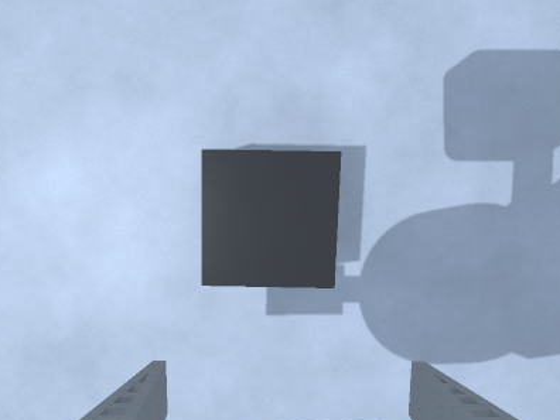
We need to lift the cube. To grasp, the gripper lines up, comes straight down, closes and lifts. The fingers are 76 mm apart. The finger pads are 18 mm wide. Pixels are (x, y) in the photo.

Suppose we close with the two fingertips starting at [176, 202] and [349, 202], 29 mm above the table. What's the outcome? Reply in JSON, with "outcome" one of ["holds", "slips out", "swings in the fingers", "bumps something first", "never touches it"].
{"outcome": "holds"}
